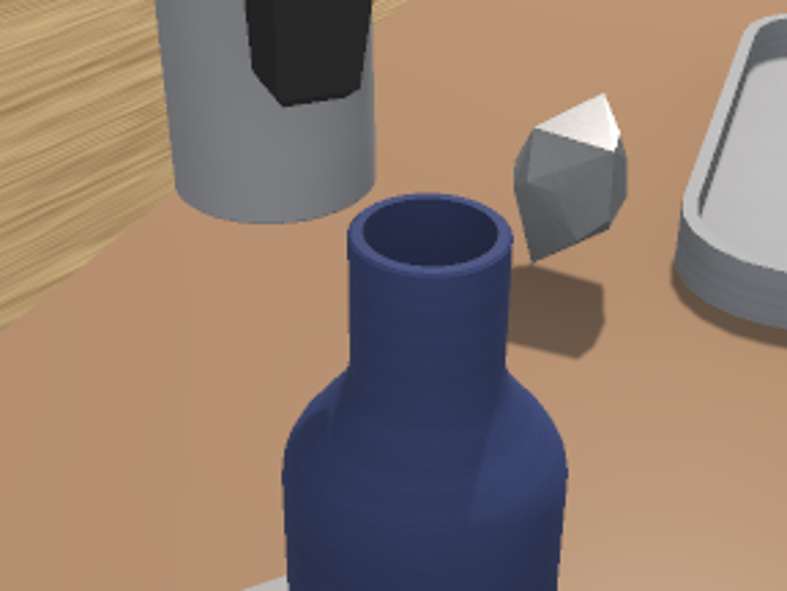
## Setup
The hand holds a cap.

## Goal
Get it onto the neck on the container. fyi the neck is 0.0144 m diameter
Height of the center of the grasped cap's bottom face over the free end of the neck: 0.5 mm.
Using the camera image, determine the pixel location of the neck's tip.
[430, 231]
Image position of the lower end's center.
[276, 179]
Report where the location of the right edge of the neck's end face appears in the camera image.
[512, 230]
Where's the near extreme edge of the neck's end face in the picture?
[435, 274]
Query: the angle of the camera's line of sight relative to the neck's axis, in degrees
60°
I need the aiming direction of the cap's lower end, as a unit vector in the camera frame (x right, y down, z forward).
[-0.01, 0.85, 0.52]
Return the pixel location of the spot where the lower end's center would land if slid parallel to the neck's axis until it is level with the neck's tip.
[277, 185]
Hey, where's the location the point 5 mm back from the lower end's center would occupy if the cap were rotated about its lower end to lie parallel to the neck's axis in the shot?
[274, 129]
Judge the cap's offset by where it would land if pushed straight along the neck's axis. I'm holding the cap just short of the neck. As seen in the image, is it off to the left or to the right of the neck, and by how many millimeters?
To the left, 13.5 mm
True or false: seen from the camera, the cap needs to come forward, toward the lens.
True
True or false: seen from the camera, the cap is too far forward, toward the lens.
False
